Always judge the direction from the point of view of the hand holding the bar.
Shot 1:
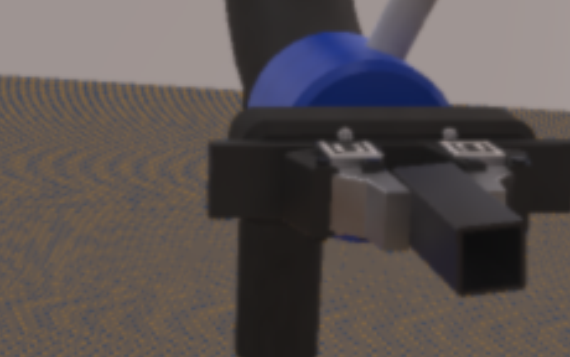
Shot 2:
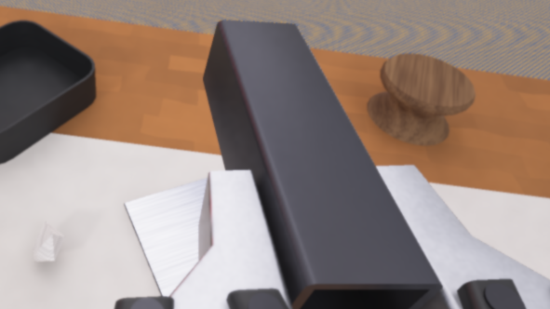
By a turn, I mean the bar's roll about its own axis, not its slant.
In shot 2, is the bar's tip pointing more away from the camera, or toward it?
away
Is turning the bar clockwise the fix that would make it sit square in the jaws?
no
